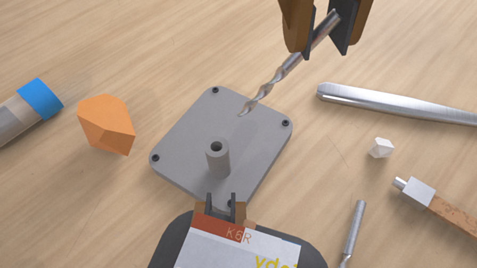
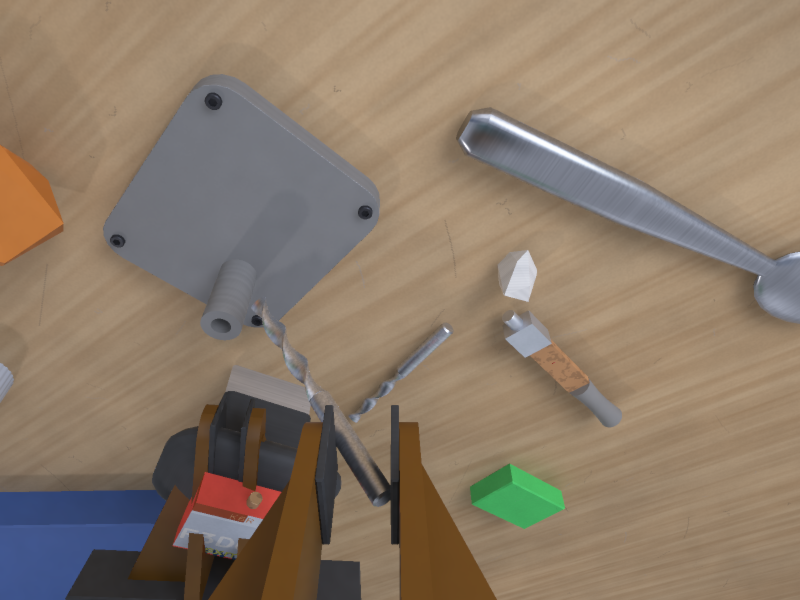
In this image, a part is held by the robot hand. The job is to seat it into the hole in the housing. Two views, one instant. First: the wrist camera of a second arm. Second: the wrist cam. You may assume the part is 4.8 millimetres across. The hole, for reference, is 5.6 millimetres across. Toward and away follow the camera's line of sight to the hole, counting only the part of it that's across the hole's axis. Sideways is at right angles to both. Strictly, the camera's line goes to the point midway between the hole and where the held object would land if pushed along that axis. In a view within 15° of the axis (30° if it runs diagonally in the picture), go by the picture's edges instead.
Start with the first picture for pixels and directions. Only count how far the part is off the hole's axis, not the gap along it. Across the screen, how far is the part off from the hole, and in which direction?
12 mm to the right
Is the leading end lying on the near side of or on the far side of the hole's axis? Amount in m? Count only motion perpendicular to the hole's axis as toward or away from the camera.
far side, 0.013 m
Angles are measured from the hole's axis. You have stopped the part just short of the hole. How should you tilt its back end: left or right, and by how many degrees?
Left, 33°
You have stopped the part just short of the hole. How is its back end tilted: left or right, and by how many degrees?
Right, 33°
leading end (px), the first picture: x=240, y=114
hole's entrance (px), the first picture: x=216, y=146
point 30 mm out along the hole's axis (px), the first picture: x=209, y=104
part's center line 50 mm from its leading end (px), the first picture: x=314, y=38
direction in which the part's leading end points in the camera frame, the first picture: [-0.51, 0.49, 0.70]
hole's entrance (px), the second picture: x=220, y=326
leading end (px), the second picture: x=258, y=302
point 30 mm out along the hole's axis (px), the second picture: x=191, y=414
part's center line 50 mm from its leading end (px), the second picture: x=354, y=452
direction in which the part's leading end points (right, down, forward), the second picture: [-0.53, -0.60, 0.59]
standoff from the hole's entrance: 0.004 m
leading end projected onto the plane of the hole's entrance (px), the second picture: x=261, y=291
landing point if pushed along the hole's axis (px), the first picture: x=240, y=120
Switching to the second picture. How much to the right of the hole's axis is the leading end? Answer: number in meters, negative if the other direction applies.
+0.007
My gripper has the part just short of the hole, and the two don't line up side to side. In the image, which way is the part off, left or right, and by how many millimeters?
Right, 7 mm
